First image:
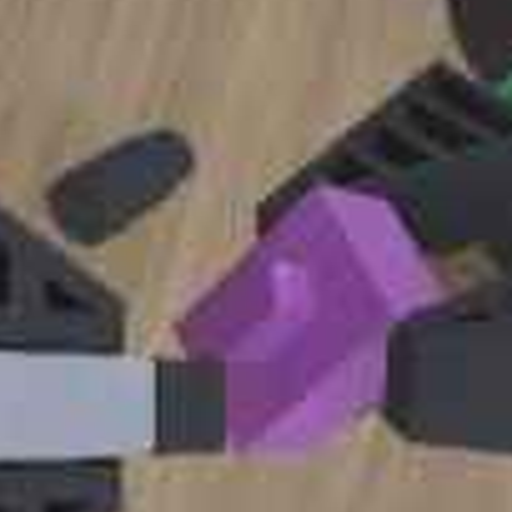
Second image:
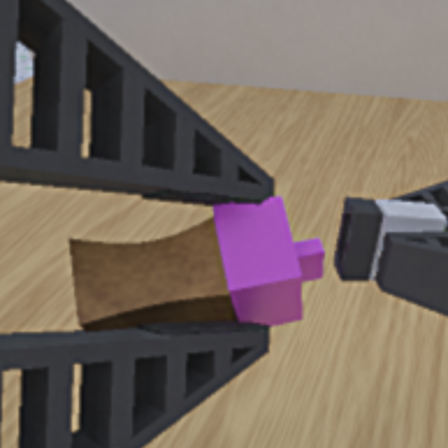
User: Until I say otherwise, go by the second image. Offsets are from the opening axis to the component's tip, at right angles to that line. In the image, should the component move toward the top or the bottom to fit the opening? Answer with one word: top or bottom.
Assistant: top
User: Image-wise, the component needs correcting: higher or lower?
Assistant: Higher
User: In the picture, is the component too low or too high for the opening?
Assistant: It's too low in the picture.
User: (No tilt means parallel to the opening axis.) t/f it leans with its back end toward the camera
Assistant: false
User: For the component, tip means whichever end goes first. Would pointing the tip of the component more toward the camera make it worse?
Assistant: Yes
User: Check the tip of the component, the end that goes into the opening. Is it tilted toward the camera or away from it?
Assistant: Toward the camera
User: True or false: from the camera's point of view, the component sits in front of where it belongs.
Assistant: True
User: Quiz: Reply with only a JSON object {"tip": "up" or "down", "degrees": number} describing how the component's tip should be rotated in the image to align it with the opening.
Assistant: {"tip": "down", "degrees": 13.6}
